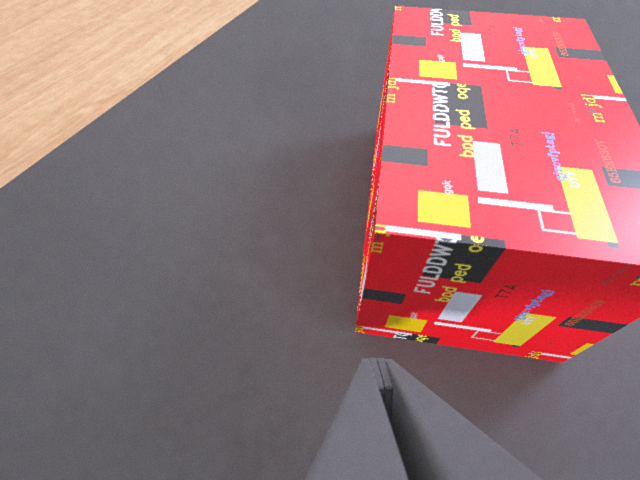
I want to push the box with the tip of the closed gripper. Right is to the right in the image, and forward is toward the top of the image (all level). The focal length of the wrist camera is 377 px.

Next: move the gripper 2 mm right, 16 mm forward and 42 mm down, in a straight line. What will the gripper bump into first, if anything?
Nothing

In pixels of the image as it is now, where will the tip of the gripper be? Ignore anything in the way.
(365, 370)

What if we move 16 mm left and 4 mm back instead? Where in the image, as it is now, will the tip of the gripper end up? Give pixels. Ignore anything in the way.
(326, 396)

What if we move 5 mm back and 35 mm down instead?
(365, 418)

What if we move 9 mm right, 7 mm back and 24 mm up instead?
(425, 387)

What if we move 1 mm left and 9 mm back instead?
(374, 411)

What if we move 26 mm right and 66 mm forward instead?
(423, 220)

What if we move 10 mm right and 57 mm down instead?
(381, 416)

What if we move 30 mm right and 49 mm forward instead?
(440, 253)
